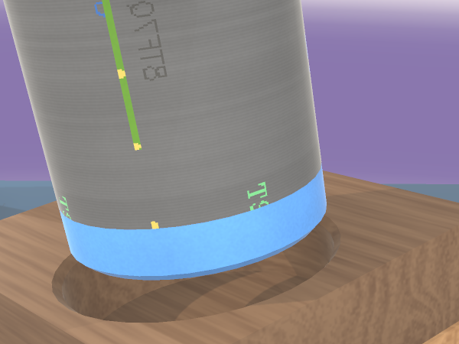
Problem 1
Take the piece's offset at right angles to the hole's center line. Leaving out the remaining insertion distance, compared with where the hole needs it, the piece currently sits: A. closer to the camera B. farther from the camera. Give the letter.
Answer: A

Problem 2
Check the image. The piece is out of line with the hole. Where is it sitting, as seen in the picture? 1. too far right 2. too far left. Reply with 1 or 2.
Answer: 1

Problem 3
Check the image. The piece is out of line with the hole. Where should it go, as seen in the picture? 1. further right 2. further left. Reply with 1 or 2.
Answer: 2
